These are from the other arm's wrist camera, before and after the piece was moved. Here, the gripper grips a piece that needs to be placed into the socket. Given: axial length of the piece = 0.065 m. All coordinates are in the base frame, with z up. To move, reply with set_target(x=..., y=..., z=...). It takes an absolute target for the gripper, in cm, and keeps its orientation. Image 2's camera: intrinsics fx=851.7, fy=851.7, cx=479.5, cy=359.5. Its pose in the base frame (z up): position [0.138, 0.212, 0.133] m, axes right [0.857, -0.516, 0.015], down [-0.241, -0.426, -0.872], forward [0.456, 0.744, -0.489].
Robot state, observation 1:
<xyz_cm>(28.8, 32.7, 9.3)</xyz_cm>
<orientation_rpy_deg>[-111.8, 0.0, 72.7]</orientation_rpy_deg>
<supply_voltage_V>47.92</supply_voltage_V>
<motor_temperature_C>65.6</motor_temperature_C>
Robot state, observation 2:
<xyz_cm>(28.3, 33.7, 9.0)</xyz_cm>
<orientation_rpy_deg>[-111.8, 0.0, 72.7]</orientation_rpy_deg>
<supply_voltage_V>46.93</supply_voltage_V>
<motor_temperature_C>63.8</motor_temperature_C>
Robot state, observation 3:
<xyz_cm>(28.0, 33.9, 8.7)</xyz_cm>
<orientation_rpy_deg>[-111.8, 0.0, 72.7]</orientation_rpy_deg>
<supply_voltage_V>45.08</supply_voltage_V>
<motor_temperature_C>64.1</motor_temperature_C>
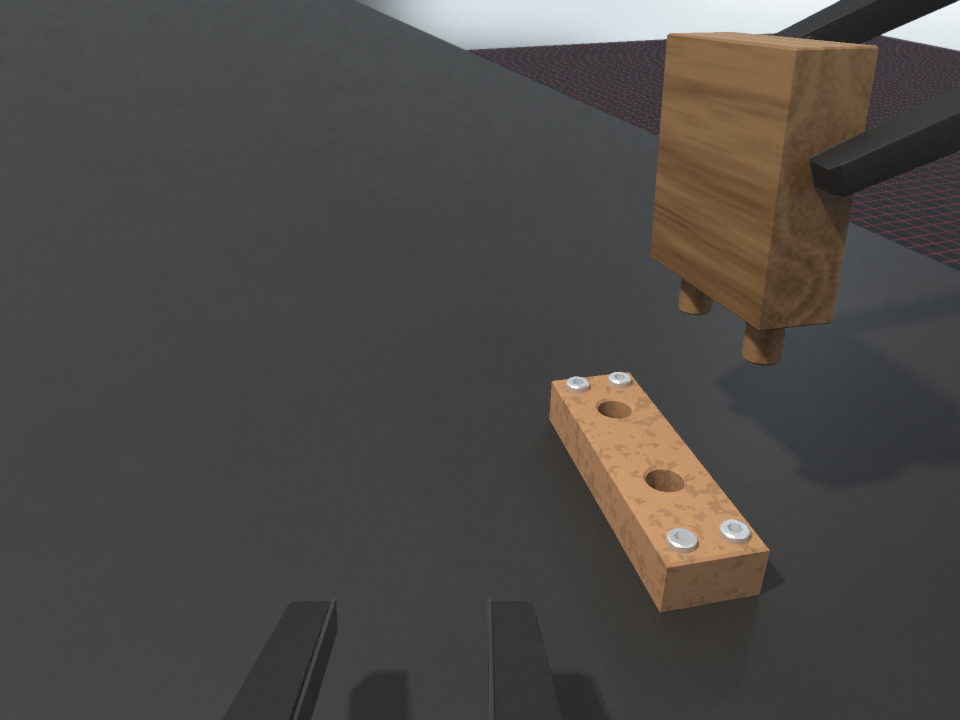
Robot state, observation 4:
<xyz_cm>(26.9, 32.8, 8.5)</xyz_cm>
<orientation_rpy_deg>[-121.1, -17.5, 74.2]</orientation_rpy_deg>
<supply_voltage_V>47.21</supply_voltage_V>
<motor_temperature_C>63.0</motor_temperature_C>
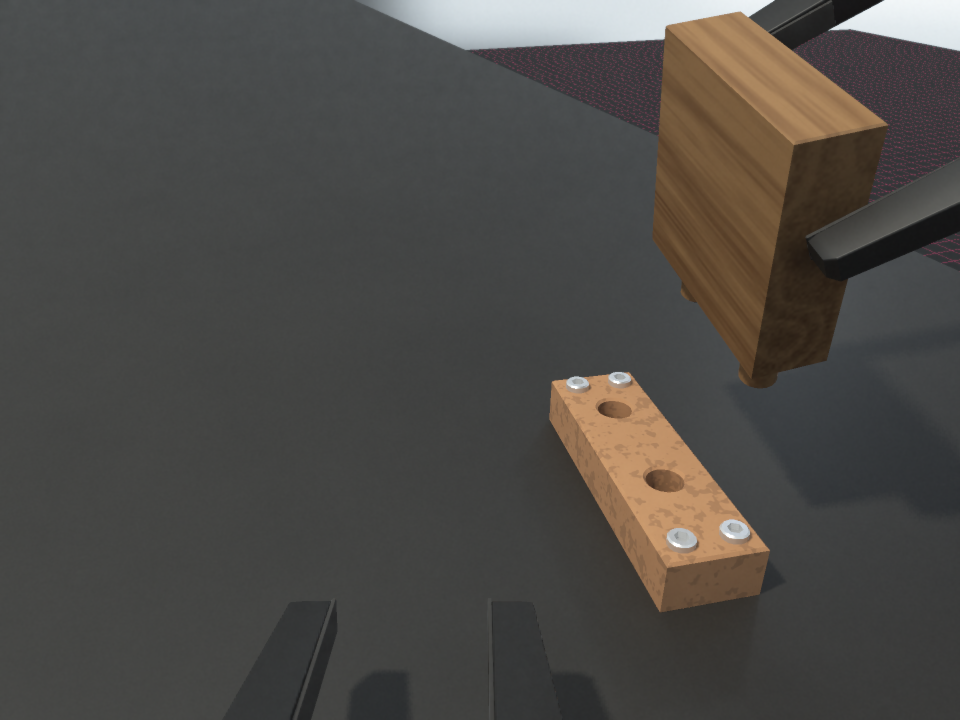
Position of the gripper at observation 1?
(28.8, 32.7, 9.3)
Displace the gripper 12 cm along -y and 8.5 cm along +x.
set_target(x=35.4, y=20.8, z=8.5)
